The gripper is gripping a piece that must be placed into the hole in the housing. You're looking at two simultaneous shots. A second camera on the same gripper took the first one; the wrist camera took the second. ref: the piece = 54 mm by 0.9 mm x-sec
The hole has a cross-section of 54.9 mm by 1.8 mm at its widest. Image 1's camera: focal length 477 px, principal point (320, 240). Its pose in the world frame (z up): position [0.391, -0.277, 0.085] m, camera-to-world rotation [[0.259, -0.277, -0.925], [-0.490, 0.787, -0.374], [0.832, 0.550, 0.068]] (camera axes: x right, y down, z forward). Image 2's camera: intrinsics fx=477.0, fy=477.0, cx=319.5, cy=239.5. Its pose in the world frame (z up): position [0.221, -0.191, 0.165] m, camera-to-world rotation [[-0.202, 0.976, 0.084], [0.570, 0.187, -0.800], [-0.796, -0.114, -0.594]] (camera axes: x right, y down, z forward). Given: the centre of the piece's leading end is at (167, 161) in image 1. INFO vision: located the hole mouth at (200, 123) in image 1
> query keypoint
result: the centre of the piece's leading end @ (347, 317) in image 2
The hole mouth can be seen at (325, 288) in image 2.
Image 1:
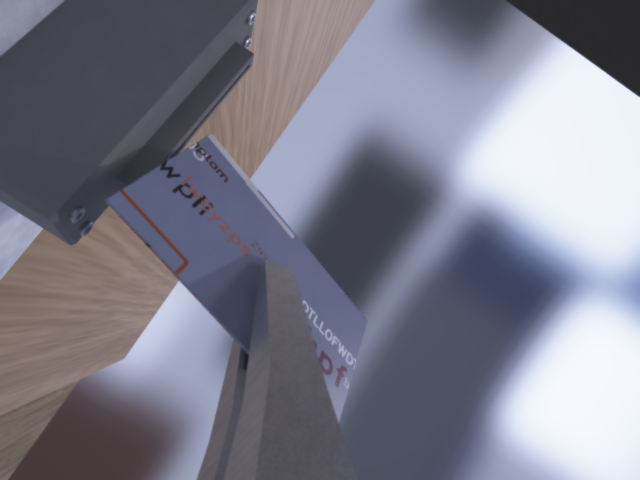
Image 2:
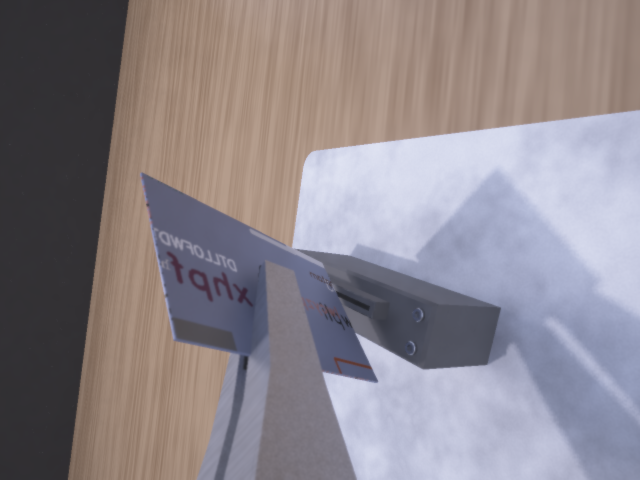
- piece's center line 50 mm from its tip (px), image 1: (281, 291)
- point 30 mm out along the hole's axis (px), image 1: (282, 178)
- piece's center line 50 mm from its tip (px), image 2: (256, 283)
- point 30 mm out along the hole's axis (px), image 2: (261, 283)
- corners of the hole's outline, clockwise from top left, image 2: (291, 270), (368, 305), (367, 310), (290, 274)
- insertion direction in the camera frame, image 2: [0.80, 0.11, 0.59]
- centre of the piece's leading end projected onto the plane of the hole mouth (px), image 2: (350, 317)
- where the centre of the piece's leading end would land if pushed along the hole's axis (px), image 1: (162, 158)

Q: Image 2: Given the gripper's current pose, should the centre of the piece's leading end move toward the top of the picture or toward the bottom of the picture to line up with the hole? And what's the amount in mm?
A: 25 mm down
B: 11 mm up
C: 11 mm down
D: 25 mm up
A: B

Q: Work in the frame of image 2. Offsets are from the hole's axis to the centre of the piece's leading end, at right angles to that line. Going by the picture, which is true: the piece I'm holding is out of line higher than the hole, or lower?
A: lower

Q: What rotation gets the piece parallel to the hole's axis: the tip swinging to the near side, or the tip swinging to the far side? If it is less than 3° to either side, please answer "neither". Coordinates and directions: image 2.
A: near side

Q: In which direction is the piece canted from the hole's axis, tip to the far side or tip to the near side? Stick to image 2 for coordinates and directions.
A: far side

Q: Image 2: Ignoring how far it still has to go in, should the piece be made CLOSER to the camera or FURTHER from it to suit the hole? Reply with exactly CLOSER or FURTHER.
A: FURTHER

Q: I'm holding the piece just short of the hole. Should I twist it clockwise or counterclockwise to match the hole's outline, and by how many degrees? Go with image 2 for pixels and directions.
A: Counterclockwise, 36 degrees.

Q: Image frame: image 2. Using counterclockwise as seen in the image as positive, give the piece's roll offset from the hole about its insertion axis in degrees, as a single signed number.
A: -36

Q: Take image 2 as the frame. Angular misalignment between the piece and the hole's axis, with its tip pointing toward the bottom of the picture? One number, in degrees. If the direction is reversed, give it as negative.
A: 12

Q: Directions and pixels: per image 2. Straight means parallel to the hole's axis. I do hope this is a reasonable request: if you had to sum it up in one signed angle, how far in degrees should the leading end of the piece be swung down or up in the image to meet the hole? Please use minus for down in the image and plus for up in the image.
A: +12°
